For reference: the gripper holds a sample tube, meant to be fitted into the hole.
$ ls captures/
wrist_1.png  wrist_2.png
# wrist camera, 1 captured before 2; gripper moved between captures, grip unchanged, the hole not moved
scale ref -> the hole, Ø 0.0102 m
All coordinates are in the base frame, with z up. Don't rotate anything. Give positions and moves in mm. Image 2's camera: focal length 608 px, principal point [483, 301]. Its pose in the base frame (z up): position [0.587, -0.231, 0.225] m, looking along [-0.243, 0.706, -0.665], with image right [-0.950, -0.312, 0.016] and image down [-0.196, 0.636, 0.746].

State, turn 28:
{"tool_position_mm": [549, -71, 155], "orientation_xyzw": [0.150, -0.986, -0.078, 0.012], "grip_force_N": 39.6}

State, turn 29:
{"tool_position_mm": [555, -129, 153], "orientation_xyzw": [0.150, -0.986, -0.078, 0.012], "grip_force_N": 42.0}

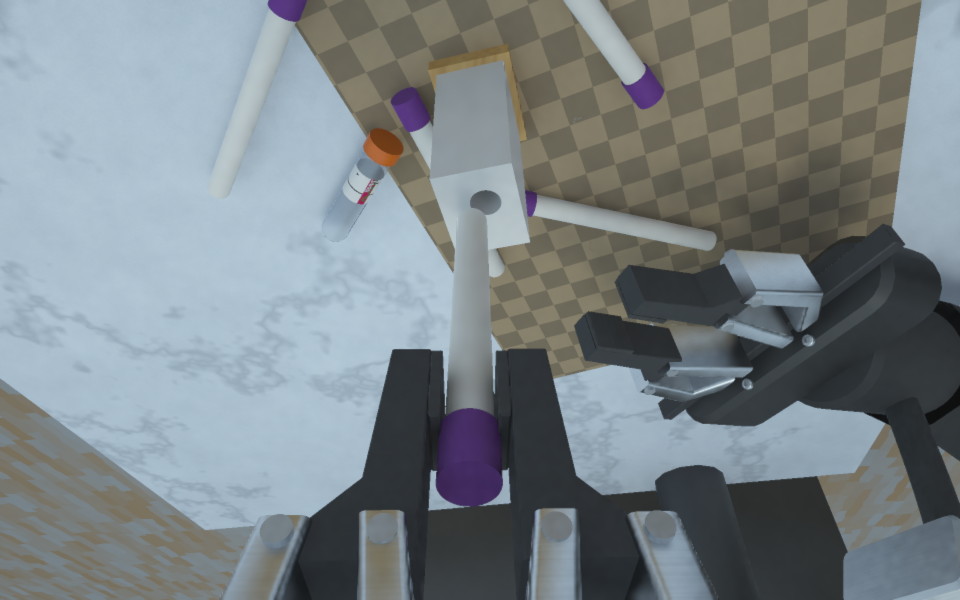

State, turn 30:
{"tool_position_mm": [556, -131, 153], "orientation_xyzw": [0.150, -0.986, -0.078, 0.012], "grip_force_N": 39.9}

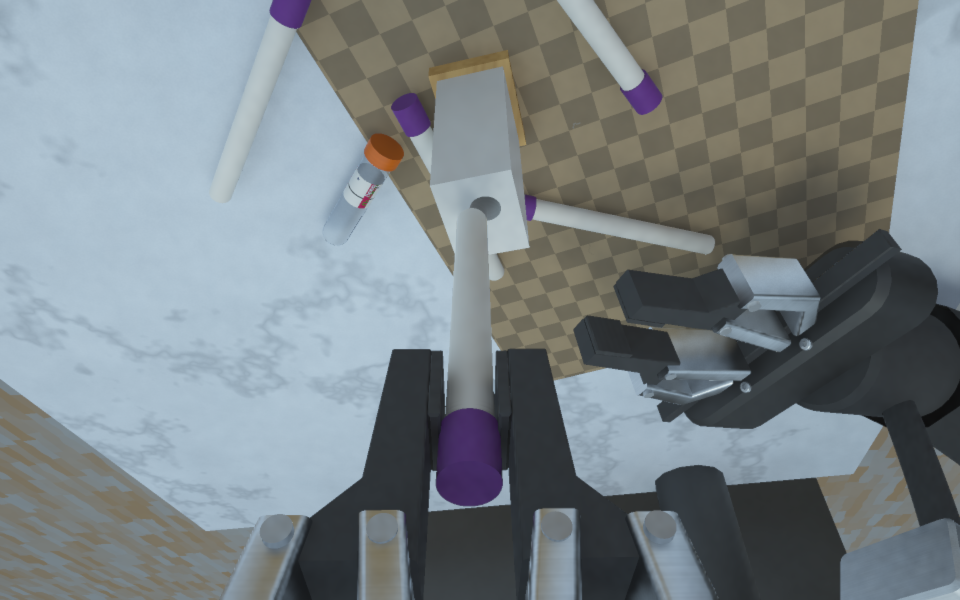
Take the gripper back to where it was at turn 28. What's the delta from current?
[-7, 60, 2]
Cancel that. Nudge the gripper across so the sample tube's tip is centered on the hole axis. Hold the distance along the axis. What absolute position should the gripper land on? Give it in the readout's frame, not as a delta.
[552, -132, 153]
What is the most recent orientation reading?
[0.150, -0.986, -0.078, 0.012]
